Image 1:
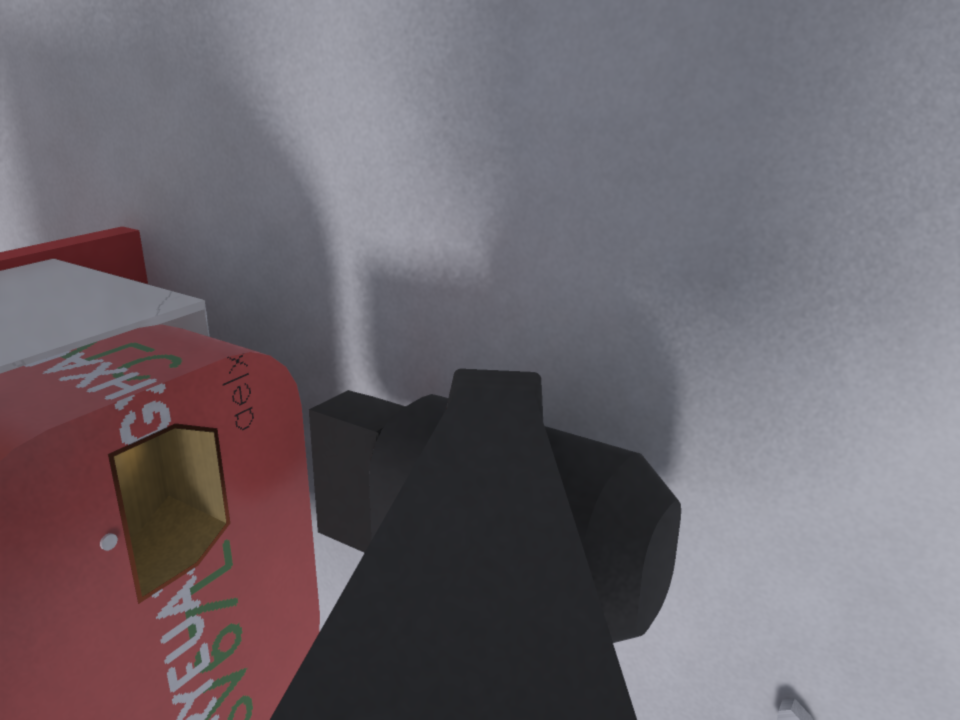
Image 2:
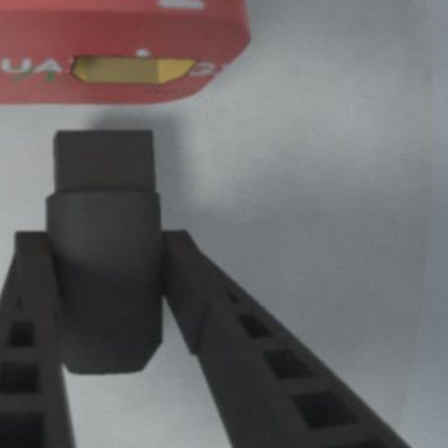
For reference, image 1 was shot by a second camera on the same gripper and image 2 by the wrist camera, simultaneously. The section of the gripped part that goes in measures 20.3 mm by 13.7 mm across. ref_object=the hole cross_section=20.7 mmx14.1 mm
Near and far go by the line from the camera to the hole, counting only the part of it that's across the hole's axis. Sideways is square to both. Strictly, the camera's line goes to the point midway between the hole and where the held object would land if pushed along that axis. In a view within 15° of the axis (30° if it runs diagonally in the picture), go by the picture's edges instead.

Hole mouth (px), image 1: [176, 503]
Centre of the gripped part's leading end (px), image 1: [344, 453]
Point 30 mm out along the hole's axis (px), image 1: [351, 587]
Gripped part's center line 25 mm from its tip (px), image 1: [483, 503]
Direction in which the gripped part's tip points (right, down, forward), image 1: [-0.84, -0.21, 0.50]
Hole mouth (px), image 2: [130, 71]
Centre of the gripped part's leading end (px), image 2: [99, 136]
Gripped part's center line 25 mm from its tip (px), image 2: [103, 252]
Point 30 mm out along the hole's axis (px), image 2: [137, 239]
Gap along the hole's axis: 6.8 mm
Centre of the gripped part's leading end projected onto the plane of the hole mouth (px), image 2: [98, 106]
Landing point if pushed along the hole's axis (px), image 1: [311, 441]
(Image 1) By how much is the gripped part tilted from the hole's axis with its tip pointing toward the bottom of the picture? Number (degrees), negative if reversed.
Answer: 0
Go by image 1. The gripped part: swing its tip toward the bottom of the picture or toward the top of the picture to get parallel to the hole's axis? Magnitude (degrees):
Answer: 0 degrees
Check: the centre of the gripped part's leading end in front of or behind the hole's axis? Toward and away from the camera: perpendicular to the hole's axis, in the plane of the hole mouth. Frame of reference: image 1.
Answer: Behind
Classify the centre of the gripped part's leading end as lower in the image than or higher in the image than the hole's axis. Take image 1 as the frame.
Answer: Higher
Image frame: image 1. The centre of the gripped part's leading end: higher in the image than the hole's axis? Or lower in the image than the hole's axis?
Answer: Higher
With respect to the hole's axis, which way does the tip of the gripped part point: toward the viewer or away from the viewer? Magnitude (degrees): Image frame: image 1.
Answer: 0 degrees
